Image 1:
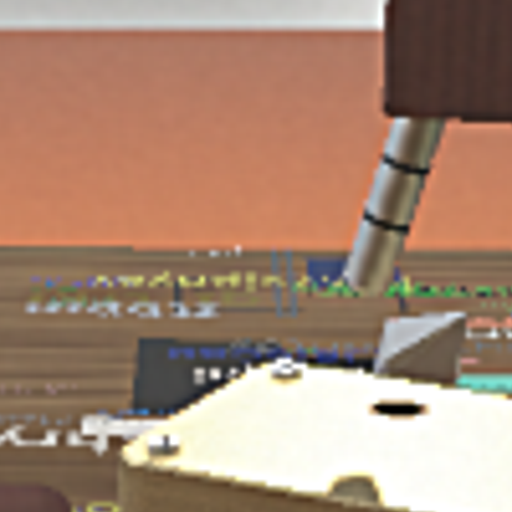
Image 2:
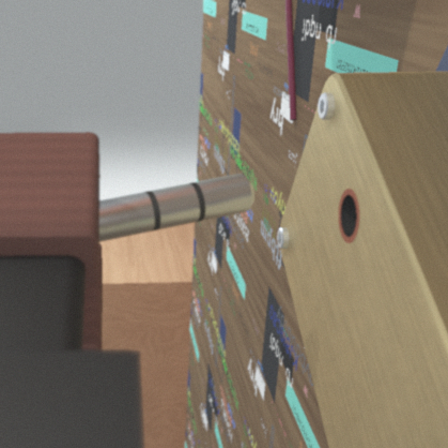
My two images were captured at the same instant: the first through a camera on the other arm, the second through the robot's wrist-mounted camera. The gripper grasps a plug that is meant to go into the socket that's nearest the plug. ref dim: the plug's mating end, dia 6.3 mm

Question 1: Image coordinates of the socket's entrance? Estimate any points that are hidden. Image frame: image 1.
[398, 409]
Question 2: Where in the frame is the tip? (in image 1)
[364, 288]
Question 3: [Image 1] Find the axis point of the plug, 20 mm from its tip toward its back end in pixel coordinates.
[414, 138]
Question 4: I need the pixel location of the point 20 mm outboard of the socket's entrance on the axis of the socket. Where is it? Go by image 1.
[406, 256]
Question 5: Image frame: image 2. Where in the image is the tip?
[248, 191]
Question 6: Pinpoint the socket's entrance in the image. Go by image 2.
[348, 215]
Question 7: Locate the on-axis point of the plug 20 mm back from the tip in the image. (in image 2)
[132, 214]
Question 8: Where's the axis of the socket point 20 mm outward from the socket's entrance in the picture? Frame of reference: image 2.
[223, 218]
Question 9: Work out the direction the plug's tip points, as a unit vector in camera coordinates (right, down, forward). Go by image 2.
[0.95, -0.20, 0.23]
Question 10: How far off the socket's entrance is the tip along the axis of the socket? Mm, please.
15.2 mm
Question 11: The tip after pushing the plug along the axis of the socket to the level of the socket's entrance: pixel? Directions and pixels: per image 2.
[339, 189]
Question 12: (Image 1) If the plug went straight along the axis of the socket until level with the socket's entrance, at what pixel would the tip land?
[359, 402]
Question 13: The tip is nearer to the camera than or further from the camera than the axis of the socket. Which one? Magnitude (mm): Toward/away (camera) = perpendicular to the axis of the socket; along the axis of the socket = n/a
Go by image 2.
further, 3.8 mm
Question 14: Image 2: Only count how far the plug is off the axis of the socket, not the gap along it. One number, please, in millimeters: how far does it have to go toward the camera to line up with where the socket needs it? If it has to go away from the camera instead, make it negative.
+3.8 mm
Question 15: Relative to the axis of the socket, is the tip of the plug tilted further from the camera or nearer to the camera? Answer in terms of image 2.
further
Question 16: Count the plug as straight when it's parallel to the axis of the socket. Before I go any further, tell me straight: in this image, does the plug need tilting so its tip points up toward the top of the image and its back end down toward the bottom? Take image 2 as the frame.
No
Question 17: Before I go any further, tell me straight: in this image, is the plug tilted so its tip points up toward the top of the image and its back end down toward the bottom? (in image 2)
Yes
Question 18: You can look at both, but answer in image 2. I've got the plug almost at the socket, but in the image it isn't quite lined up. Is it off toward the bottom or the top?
top
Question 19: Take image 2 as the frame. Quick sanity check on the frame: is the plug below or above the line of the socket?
Above
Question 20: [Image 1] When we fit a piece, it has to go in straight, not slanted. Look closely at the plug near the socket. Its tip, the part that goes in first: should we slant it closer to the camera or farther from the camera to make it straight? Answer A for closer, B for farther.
A
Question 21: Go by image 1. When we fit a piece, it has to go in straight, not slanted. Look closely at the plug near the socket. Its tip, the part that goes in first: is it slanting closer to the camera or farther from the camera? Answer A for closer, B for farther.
B
